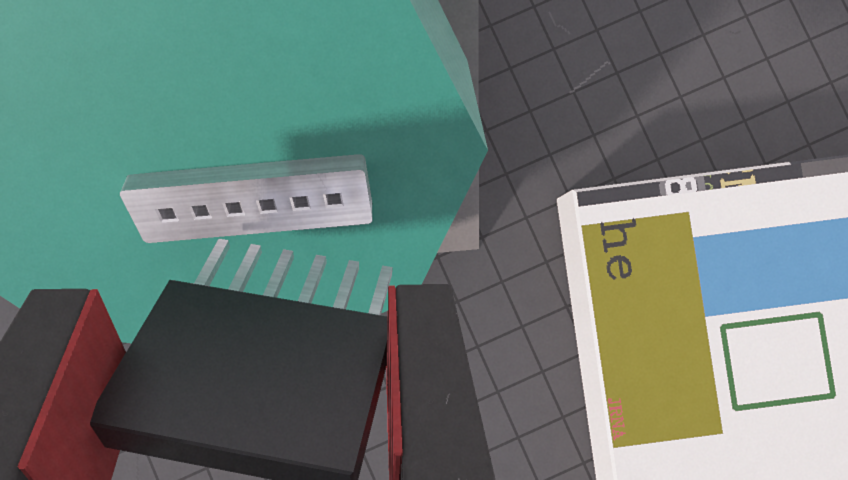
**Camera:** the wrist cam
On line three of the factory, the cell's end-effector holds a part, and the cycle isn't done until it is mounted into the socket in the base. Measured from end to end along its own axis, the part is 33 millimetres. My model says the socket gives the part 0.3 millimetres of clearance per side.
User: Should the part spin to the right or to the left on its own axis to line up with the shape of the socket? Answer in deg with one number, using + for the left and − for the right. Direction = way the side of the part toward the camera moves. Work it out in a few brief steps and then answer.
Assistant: Across its leading end, its midline runs from (219, 242) to (392, 270)
Matched to the socket, that would run from (222, 249) to (391, 263)
So it's rolled about 7° to the right
Answer: 7

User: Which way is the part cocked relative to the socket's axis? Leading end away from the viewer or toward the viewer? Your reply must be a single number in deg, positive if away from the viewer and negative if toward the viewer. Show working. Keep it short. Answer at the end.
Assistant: If it were straight, the part would be seen about 46° from end-on
It's seen about 51° from end-on
Its tail end leans 51 - 46 = 5° away from the viewer, so its leading end points toward the viewer
Answer: -5

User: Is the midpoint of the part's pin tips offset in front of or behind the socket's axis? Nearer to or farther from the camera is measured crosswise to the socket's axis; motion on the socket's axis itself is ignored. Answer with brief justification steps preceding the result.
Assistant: Leading end at (305, 256), socket at (250, 207)
Gap along the axis ≈ 6.0 mm
Pushed straight in, it lands at (307, 229)
Its miss has a component of 12.7 px away from the viewer
Scale that way ≈ 4.74 px/mm
Offset = 12.7 / 4.74 = 2.7 mm
Answer: Behind
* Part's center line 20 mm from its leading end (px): (259, 367)
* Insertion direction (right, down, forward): [-0.06, -0.69, 0.72]
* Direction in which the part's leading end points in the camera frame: [0.17, -0.70, 0.69]
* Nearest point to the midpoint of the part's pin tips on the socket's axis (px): (244, 235)
